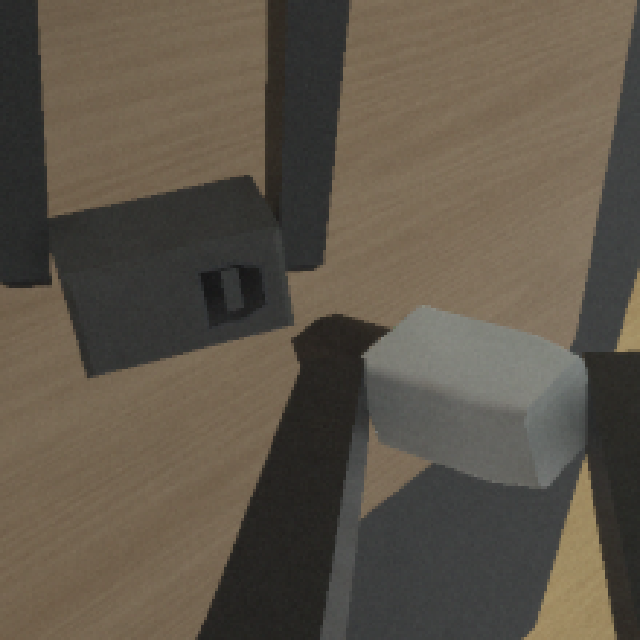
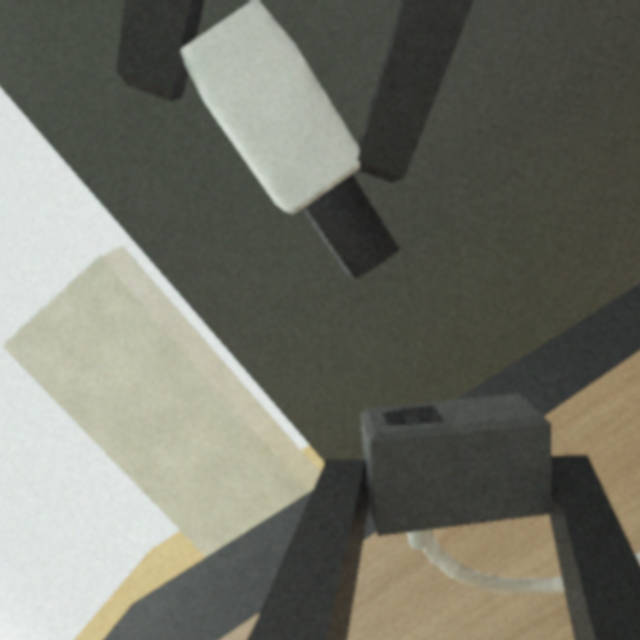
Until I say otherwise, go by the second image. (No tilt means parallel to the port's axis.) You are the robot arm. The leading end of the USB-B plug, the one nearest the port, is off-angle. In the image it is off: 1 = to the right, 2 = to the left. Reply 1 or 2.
1
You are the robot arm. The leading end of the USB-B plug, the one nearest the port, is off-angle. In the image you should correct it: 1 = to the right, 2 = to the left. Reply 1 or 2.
2
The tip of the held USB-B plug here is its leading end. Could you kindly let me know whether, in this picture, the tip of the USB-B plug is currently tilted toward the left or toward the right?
The tip is tilted toward the right.
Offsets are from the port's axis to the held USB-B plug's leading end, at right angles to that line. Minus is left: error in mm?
-4 mm
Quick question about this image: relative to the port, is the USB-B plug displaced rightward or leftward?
It's displaced leftward.
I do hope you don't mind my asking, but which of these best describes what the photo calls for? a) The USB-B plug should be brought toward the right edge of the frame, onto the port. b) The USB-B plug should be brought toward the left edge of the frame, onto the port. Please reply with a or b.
a
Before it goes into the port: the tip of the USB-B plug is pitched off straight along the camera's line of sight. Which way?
Away from the lens
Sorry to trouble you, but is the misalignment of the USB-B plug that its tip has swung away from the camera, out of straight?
Yes
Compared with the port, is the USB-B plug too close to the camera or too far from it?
Too close
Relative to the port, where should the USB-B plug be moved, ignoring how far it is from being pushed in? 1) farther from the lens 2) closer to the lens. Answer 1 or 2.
1
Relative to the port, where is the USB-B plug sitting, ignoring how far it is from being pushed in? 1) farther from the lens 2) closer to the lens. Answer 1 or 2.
2
